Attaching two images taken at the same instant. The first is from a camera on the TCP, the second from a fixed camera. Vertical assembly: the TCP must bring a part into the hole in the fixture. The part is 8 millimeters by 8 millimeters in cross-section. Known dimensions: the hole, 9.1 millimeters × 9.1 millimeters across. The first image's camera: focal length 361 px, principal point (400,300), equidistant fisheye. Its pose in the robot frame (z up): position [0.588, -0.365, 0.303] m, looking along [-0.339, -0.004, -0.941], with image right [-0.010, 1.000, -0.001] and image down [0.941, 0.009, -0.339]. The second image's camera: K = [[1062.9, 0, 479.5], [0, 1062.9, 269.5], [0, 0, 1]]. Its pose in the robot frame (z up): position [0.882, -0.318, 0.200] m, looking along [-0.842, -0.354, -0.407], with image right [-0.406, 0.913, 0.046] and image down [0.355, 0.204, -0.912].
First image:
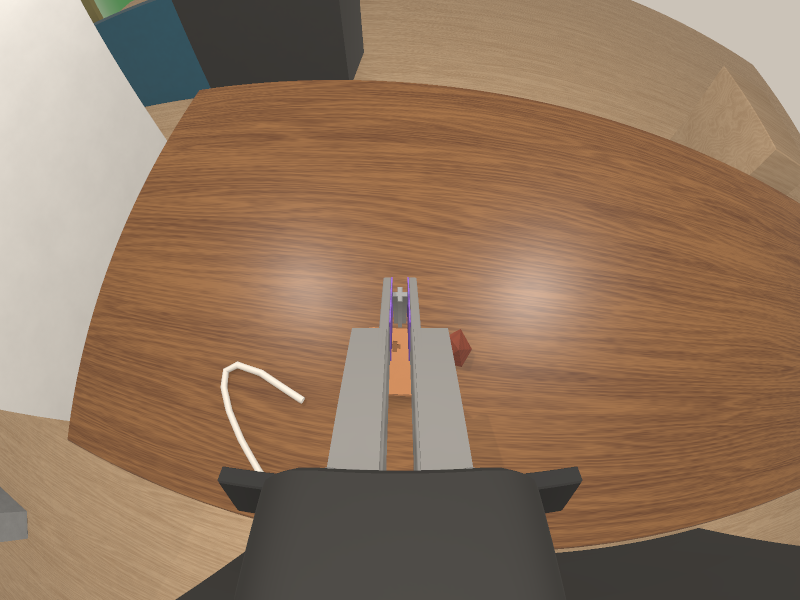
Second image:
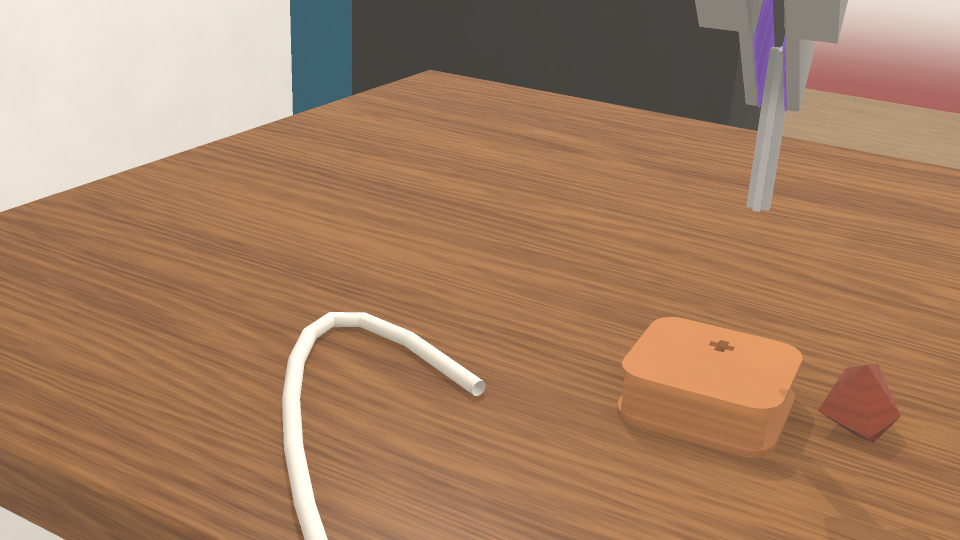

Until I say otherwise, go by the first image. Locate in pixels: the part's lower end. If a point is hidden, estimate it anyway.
(400,321)
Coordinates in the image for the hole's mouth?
(394,346)
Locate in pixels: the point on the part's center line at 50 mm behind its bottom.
(399,298)
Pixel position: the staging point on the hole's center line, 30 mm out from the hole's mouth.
(394,337)
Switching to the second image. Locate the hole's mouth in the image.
(721,346)
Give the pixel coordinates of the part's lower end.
(758,208)
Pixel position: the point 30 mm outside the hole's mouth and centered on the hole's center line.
(733,271)
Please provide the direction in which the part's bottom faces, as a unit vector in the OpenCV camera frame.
[-0.03, 0.90, 0.43]
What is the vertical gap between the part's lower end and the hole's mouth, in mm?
53.5 mm
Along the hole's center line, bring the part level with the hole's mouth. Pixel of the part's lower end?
(736,343)
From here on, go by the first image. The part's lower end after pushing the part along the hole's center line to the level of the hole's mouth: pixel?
(400,340)
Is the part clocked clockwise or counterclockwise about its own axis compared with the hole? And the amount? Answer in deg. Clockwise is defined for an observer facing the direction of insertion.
Counterclockwise, 3°
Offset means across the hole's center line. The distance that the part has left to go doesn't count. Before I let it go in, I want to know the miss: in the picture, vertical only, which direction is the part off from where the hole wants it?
Up
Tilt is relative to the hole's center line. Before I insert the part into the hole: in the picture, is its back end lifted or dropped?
Dropped
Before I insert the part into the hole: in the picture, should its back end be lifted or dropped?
Lifted
